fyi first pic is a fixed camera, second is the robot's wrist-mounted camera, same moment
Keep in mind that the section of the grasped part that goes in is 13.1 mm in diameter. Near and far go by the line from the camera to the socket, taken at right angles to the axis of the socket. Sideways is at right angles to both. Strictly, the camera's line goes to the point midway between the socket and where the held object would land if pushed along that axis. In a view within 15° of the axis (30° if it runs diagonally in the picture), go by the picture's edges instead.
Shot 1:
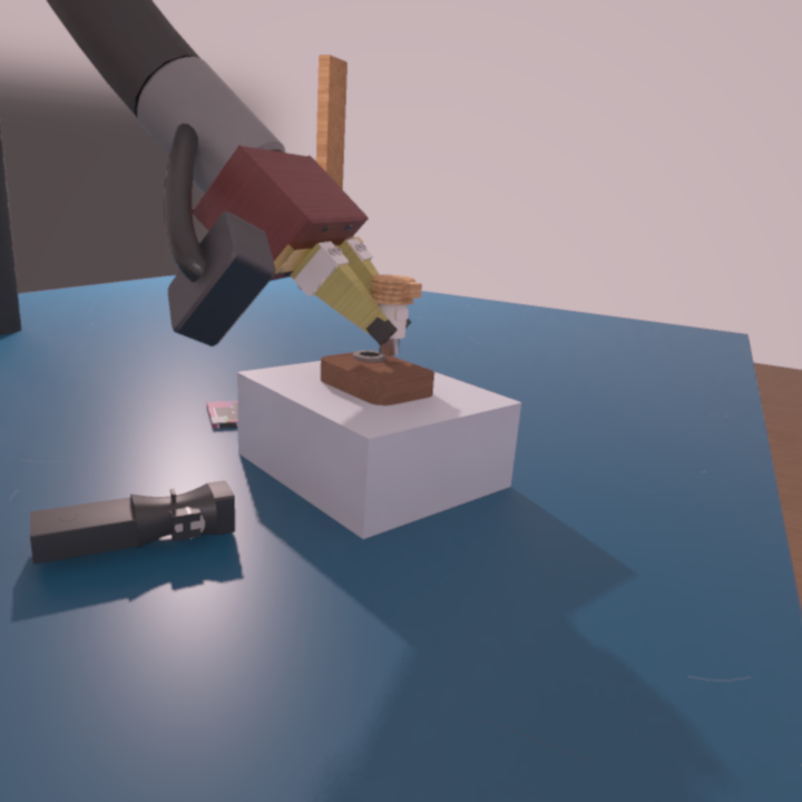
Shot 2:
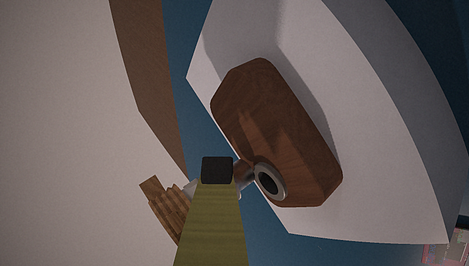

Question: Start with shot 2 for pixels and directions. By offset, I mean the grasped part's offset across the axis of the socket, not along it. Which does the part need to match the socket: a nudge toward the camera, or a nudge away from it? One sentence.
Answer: It needs a nudge toward the camera.
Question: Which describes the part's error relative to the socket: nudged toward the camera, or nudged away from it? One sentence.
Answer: It's nudged away from the camera.
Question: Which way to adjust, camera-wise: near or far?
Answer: Near.
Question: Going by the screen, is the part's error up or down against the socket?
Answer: The error is up on the screen.
